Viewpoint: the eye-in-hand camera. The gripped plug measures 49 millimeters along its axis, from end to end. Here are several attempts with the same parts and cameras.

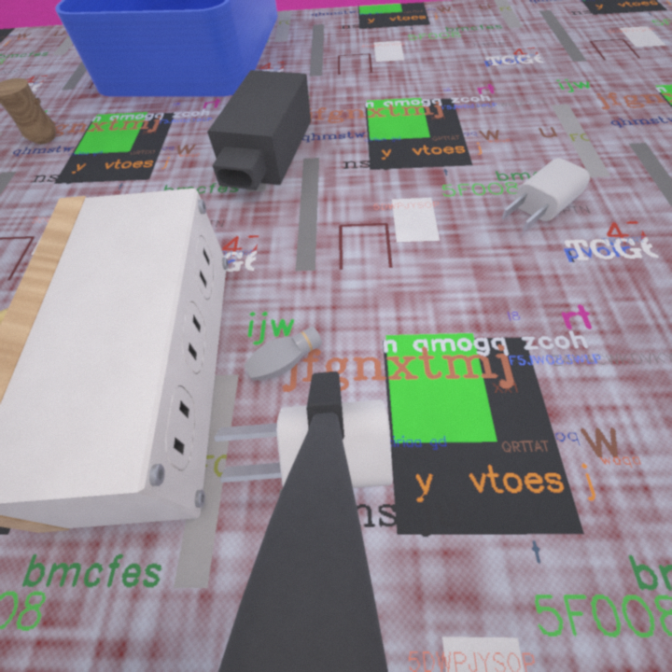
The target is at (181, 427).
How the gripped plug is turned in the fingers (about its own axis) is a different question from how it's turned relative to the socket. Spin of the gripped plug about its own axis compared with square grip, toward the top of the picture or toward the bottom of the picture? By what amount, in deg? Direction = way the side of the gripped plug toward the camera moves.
0°

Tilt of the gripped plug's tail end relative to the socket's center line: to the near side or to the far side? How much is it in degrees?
0°

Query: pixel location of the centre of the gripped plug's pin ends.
(219, 454)

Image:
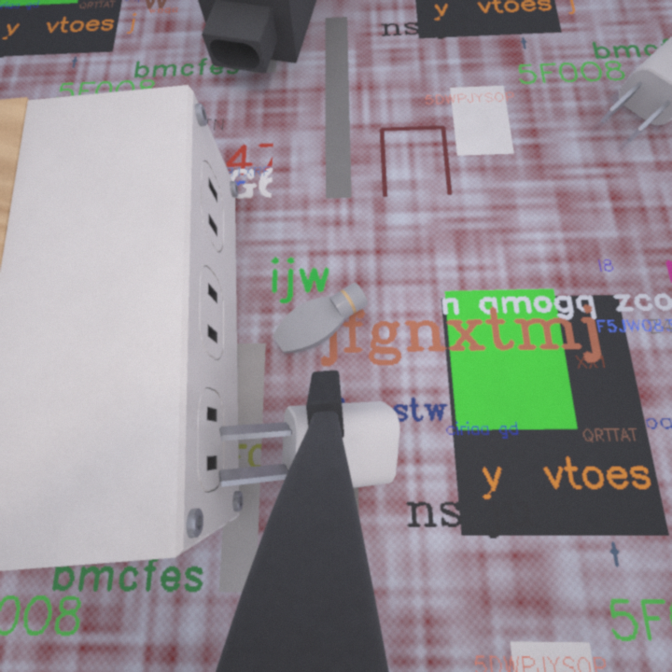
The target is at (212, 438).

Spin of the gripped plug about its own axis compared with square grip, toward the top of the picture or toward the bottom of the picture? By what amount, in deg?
1° down

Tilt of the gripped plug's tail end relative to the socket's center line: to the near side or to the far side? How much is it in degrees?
21° to the far side

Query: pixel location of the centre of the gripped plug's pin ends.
(219, 456)

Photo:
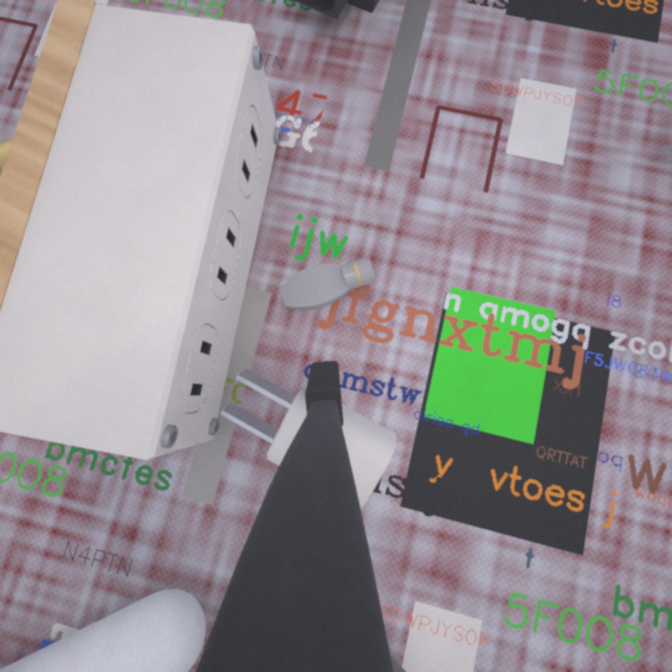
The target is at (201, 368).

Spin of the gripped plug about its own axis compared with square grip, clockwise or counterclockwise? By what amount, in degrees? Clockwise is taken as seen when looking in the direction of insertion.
0°

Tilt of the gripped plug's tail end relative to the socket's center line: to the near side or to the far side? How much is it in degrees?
0°

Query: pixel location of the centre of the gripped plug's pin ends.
(232, 390)

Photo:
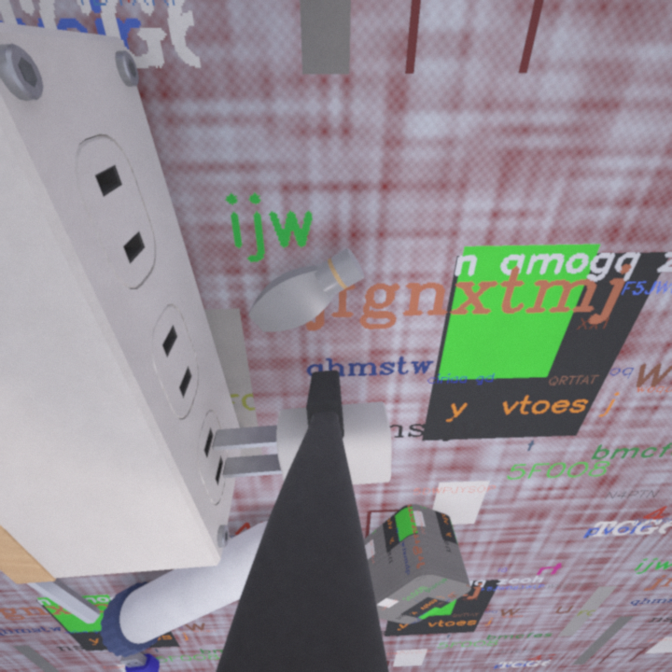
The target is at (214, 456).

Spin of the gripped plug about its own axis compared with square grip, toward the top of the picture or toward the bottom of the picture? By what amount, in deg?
25° down

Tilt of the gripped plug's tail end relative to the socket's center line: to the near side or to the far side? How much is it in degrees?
0°

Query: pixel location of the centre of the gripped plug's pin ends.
(219, 454)

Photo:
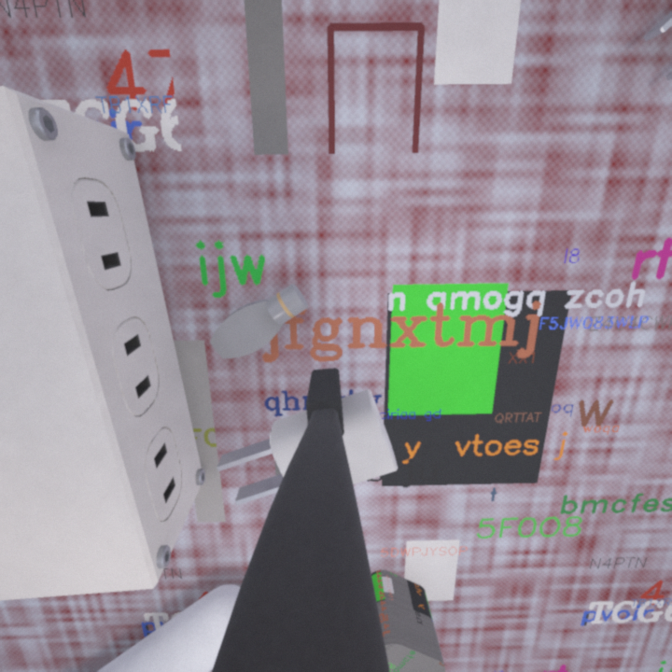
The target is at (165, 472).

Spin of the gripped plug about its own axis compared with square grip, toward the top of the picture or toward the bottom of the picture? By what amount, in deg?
7° down

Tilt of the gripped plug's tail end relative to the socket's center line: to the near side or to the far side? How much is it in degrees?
10° to the near side

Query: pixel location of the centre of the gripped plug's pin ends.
(228, 480)

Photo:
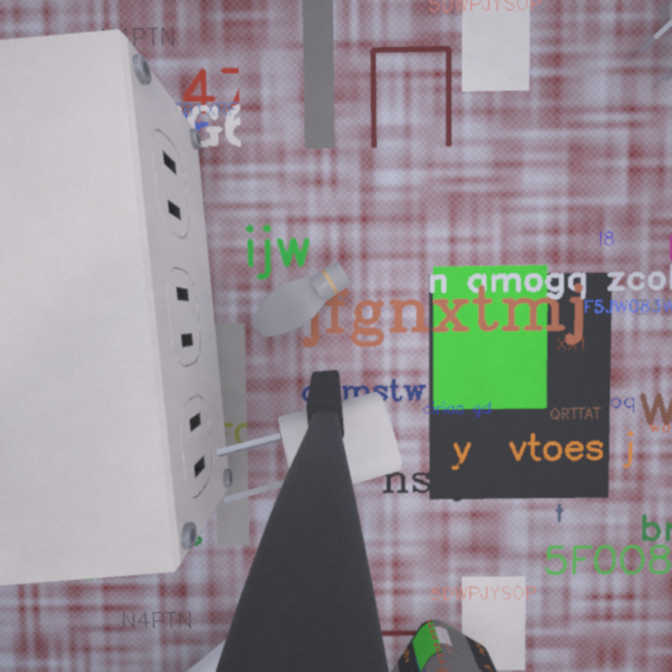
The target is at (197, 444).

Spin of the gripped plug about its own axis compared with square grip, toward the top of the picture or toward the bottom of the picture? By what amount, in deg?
31° up

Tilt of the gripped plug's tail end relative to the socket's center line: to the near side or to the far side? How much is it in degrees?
8° to the far side

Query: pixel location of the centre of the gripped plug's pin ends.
(221, 476)

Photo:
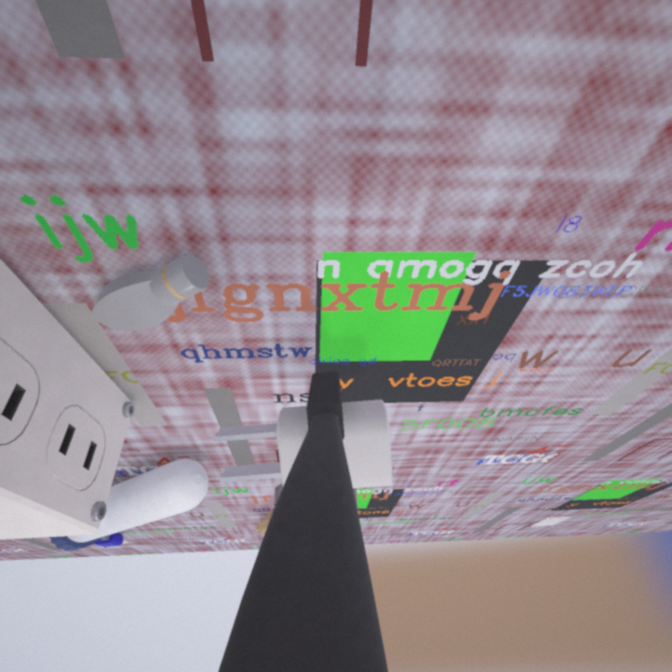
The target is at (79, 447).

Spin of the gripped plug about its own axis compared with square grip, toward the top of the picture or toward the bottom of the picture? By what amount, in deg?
0°

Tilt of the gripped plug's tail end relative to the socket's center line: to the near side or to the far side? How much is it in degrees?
1° to the near side

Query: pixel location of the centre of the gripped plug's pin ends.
(219, 454)

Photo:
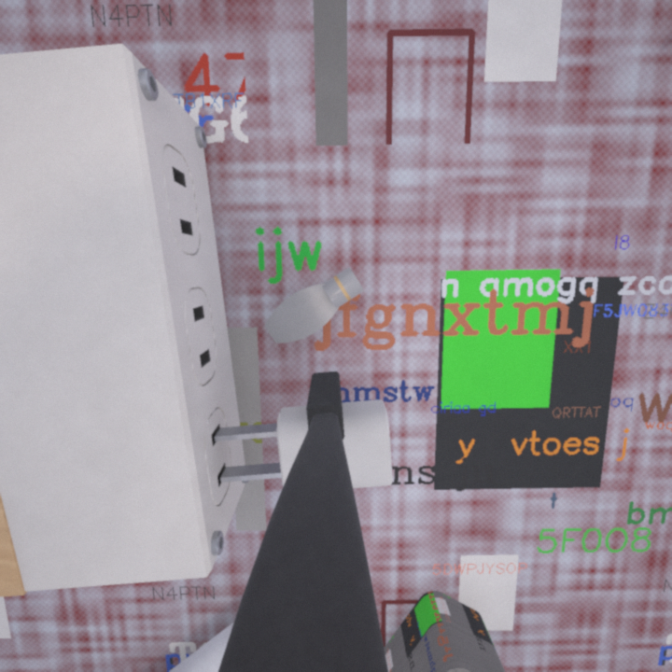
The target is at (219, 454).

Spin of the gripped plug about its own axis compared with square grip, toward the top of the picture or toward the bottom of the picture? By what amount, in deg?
0°

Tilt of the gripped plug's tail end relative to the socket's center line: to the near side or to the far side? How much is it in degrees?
0°

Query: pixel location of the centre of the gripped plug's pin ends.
(219, 454)
